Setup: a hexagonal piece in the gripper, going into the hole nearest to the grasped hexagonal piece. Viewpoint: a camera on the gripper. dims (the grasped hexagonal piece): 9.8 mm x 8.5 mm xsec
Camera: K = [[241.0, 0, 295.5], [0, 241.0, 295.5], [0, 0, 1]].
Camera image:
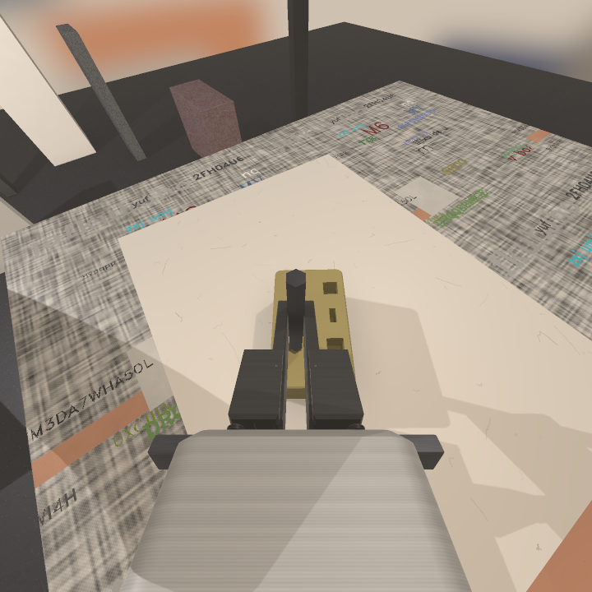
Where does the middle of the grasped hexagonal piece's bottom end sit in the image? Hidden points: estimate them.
[295, 345]

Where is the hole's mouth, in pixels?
[294, 346]

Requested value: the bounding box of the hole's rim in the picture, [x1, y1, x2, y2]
[288, 340, 301, 353]

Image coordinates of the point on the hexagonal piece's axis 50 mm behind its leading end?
[295, 311]

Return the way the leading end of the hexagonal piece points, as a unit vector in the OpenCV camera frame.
[0.00, 0.53, 0.85]

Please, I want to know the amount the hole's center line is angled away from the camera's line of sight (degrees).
20 deg

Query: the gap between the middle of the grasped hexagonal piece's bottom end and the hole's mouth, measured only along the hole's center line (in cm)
0.5 cm

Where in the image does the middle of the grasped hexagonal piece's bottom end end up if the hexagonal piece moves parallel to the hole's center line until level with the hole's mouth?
[296, 347]

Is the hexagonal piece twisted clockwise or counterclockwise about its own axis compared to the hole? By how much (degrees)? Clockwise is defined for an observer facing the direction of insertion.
0 deg

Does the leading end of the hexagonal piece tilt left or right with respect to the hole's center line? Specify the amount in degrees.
left, 2 deg

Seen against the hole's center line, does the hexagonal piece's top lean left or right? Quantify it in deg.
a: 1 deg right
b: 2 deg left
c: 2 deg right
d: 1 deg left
c
